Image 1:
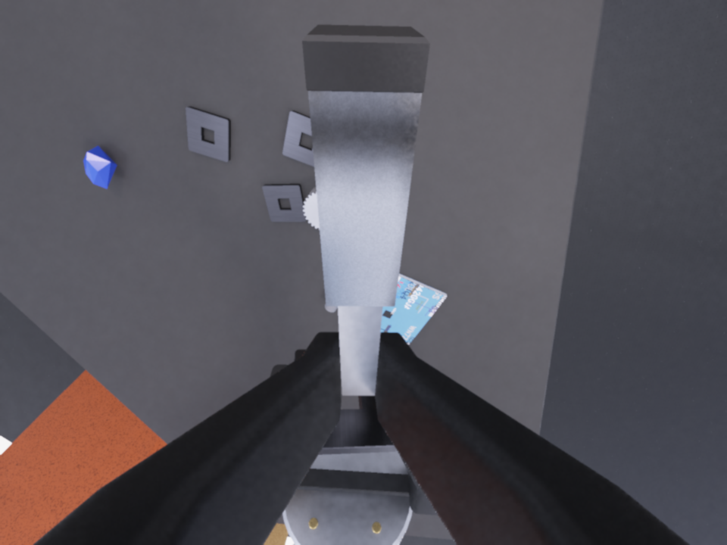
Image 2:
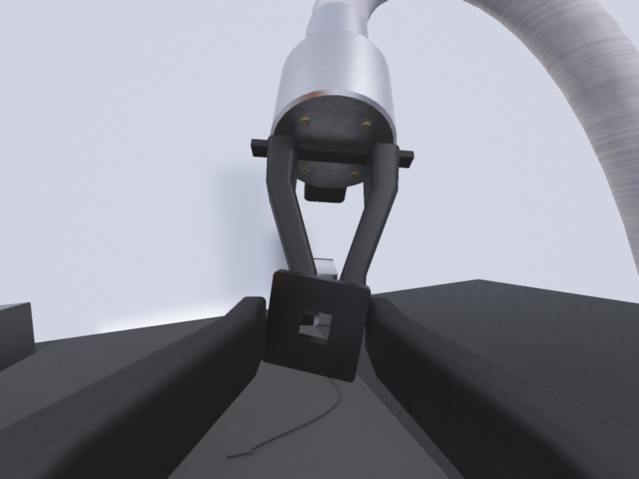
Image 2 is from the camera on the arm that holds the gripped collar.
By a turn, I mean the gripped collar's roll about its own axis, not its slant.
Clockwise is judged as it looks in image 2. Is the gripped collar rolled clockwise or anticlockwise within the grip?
Clockwise
